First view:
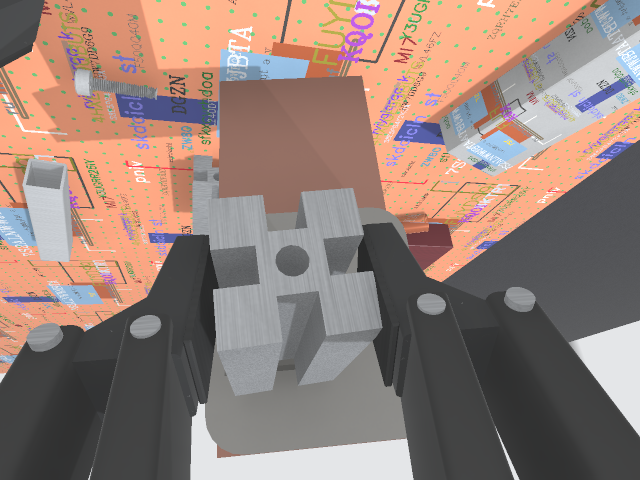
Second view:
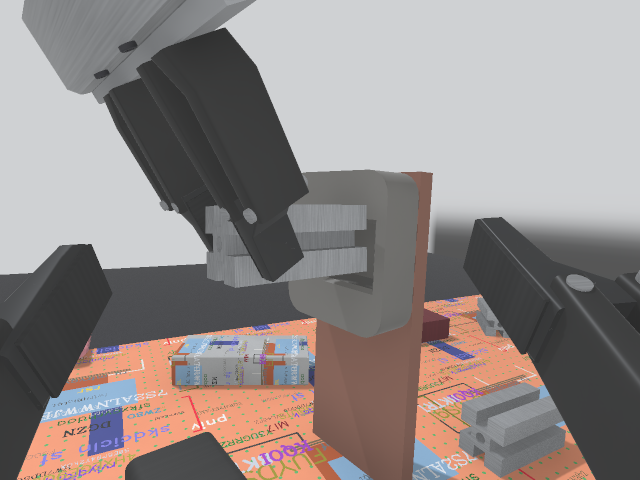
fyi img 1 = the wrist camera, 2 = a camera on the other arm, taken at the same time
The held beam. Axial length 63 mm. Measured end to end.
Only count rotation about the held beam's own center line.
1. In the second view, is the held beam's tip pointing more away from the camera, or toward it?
Away
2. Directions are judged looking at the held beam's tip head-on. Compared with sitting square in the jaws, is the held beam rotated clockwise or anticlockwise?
Clockwise
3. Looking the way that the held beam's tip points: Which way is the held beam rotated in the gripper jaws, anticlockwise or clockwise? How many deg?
Anticlockwise, 4°
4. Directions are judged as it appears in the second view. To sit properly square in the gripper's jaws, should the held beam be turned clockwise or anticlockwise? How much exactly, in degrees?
Clockwise, 4°
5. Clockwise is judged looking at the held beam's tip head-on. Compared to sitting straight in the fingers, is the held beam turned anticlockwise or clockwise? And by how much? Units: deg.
Clockwise, 4°
